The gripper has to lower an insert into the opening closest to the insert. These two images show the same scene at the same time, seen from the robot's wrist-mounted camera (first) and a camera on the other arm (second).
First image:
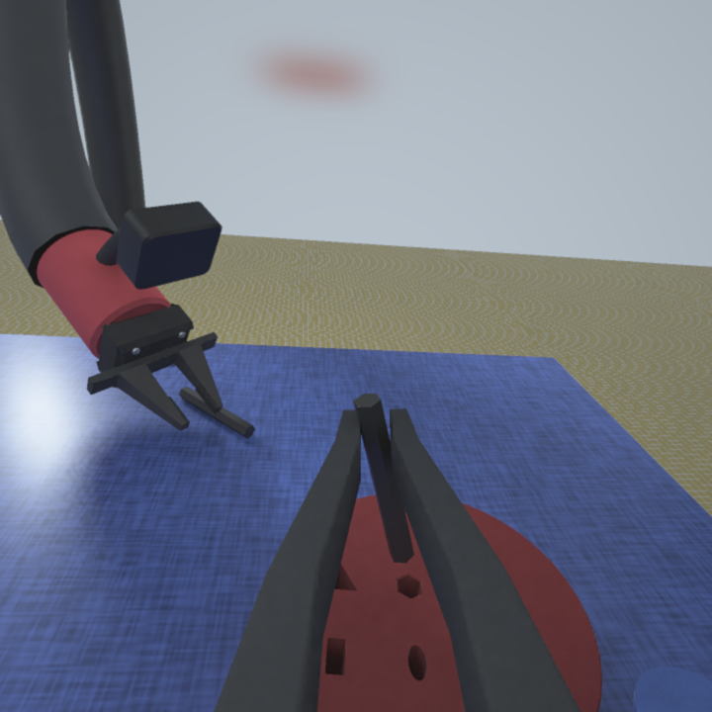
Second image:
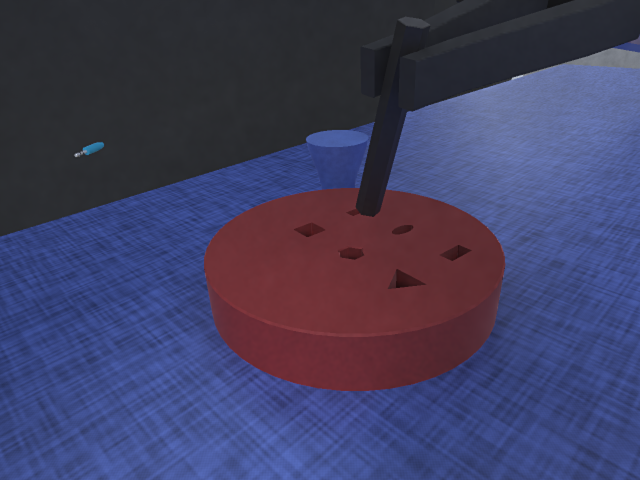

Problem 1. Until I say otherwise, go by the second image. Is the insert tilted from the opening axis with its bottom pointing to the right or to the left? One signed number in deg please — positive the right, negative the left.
-10

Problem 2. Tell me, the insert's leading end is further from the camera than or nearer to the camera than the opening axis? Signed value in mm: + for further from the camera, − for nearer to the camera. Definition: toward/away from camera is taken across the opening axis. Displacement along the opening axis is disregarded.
-2.5

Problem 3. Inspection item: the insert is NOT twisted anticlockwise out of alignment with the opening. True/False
False

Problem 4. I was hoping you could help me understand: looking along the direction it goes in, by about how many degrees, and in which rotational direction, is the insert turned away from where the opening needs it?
16° counterclockwise

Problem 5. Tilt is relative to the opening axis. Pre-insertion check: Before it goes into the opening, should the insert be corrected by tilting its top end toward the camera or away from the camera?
Its top end should be tilted 14° away from the camera.
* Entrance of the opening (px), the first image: [409, 586]
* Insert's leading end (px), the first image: [402, 554]
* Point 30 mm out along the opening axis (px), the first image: [419, 535]
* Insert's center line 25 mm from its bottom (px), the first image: [391, 507]
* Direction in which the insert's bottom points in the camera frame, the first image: [0.21, 0.90, 0.38]
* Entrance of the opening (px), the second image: [351, 252]
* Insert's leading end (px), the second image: [367, 209]
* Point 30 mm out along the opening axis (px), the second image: [351, 189]
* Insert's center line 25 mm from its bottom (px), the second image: [380, 158]
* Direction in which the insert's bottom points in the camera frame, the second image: [-0.12, 0.73, 0.67]
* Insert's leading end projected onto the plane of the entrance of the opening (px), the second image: [367, 255]
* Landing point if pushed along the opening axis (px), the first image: [395, 591]
